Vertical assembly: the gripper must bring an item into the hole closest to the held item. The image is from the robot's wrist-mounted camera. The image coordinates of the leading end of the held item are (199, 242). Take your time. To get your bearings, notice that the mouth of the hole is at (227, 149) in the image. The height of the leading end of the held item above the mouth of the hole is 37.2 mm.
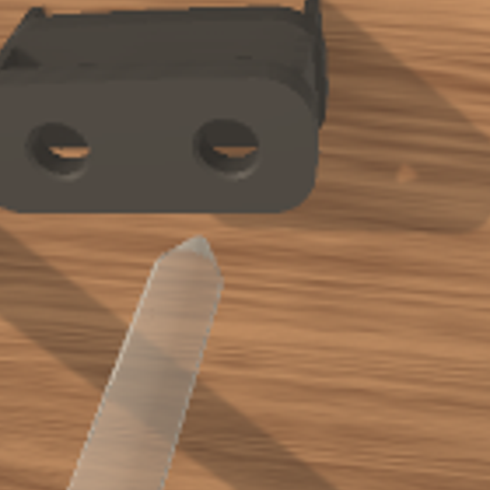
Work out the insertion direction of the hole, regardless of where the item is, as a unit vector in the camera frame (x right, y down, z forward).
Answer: [0.18, -0.70, 0.69]

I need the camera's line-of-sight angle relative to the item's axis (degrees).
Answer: 36.4

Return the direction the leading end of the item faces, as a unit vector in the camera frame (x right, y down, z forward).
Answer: [0.21, -0.68, 0.71]

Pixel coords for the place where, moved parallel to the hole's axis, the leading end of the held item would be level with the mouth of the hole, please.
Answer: (233, 126)

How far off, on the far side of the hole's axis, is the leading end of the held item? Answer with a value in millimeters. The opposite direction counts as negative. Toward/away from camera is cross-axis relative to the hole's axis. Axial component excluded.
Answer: -5

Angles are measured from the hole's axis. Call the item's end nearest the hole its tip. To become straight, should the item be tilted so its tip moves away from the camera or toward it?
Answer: It should be tilted so its tip moves toward the camera.

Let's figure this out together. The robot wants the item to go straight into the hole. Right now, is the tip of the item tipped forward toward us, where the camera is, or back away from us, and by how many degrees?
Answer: Back away from us, 1.7 degrees.

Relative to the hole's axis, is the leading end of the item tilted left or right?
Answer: right

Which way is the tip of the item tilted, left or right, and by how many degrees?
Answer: Right, 1.7 degrees
